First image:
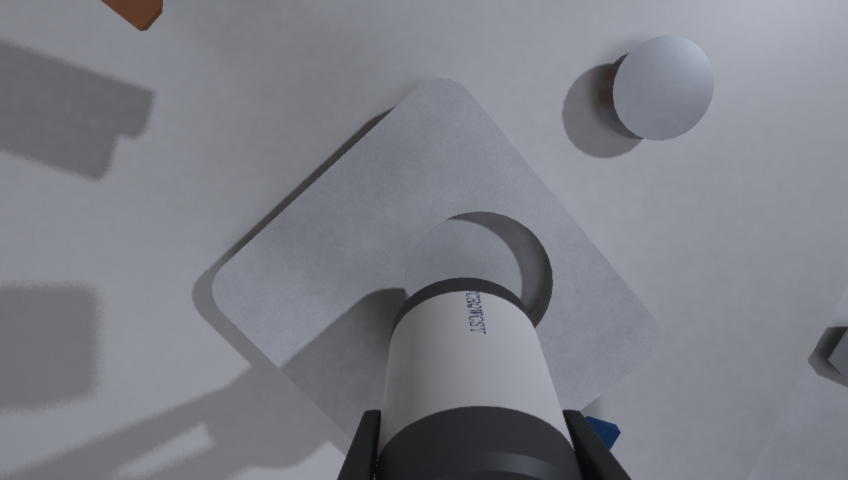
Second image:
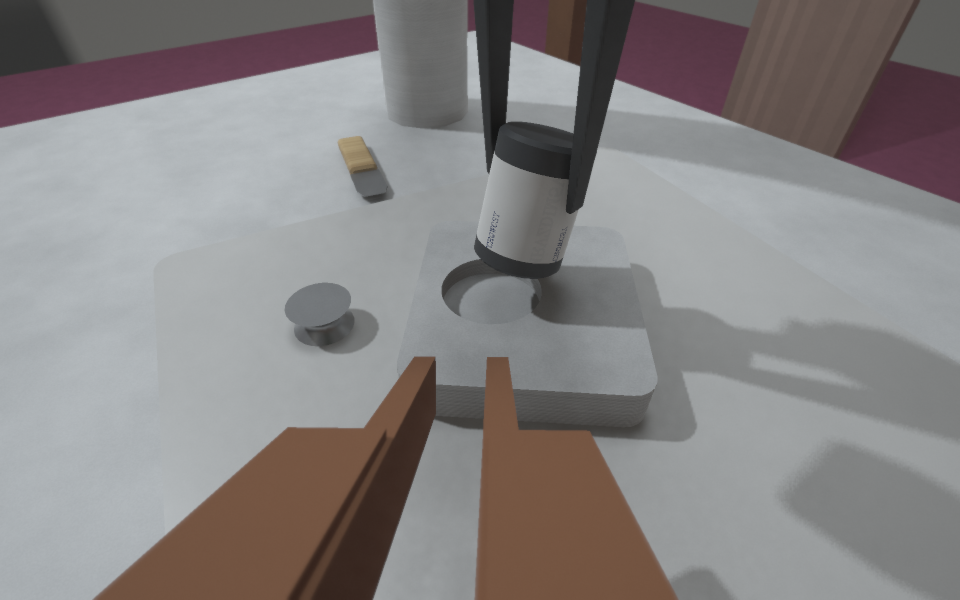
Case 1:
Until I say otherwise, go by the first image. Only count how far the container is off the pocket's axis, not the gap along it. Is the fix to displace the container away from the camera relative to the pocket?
No
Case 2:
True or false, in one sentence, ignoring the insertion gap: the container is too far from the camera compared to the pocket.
True, it is too far from the camera.
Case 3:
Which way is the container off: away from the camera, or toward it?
away
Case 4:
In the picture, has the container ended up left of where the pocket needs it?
Yes
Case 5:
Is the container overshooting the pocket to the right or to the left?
left
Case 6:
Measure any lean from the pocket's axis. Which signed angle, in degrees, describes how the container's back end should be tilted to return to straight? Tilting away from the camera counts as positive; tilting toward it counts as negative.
-16°
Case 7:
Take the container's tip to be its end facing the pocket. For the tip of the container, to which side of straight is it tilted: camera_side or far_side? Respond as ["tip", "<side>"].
["tip", "camera_side"]
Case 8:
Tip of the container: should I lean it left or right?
Left.
